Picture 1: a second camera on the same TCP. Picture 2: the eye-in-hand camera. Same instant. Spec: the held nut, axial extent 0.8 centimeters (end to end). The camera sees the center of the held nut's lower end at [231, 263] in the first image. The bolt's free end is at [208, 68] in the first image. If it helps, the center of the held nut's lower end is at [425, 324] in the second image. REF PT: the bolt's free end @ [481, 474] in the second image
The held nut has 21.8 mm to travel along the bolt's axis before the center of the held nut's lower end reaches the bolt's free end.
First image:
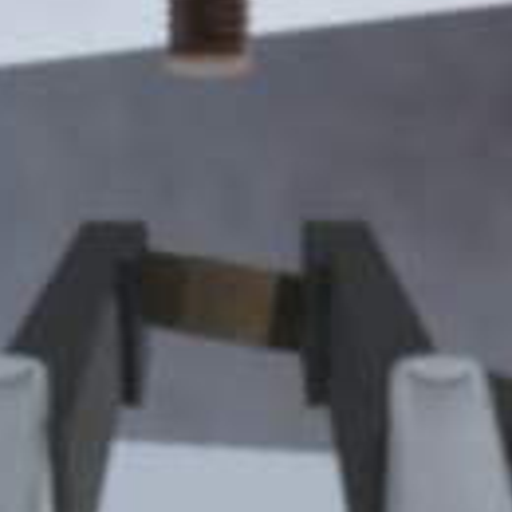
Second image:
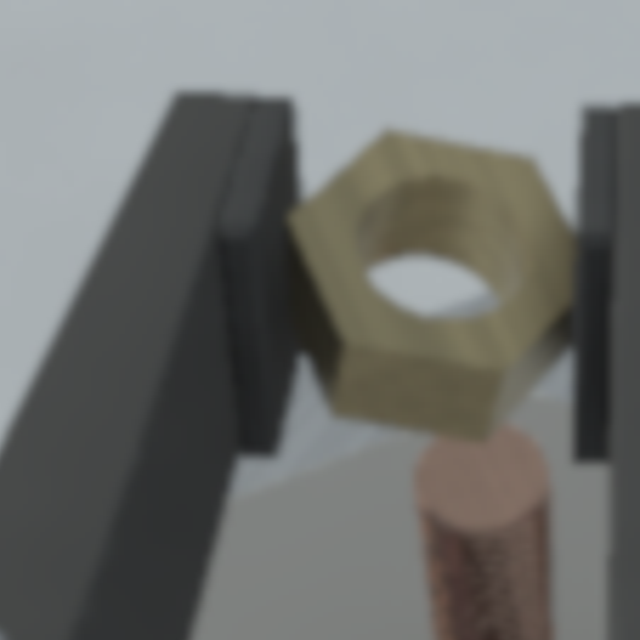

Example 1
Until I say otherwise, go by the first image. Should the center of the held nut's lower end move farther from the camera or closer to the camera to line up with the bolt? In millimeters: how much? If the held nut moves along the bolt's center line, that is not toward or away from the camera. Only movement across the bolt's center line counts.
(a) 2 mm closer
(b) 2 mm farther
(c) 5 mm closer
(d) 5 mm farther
b
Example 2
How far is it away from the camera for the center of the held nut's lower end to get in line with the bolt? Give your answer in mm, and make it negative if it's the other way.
+2
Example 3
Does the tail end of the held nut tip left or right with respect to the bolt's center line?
Left
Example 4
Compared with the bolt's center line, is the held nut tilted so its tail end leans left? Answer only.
Yes
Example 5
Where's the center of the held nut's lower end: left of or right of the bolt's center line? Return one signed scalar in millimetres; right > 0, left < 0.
+3
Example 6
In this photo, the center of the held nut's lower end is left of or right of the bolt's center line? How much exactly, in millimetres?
Right, 3 mm
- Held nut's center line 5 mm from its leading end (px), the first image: [223, 307]
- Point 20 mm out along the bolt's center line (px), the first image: [208, 247]
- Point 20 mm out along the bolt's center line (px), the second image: [469, 315]
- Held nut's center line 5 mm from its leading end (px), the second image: [436, 279]
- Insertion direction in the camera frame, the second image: [-0.04, 0.59, 0.81]
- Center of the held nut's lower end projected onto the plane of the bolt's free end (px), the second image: [444, 499]
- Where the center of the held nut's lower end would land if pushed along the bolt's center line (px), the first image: [231, 64]
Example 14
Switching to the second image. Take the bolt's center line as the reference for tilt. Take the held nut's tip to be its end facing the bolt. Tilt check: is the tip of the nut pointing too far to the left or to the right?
left
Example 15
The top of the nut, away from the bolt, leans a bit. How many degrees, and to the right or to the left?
11° to the right
